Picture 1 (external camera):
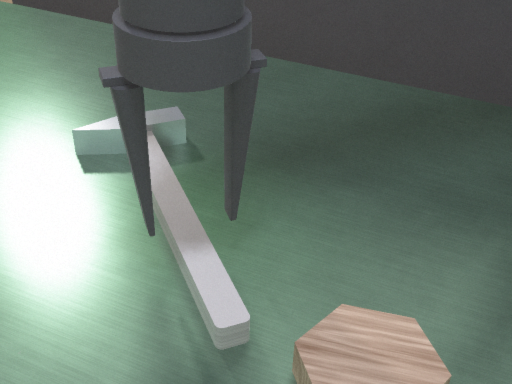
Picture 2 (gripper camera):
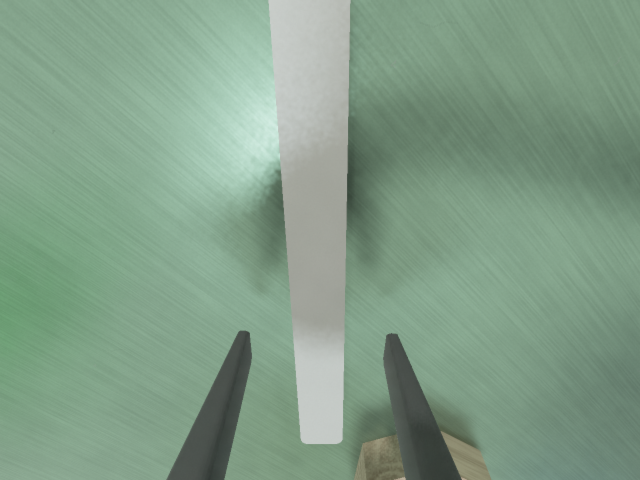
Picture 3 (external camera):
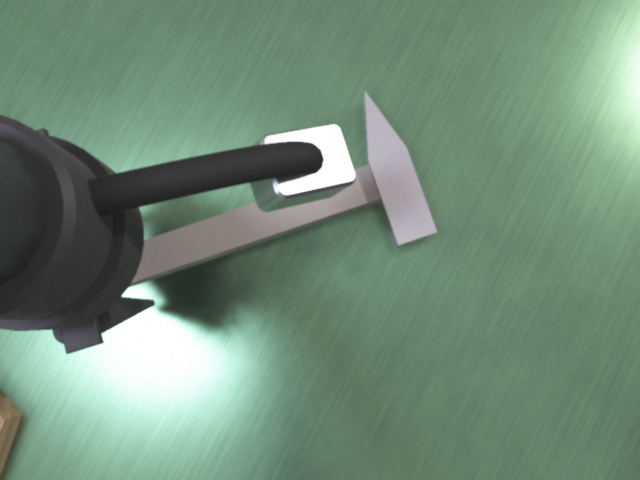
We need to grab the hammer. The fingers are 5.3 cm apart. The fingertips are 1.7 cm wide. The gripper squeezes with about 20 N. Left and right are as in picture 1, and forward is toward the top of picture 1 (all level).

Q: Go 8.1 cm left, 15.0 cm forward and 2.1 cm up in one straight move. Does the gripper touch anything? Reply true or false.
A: false
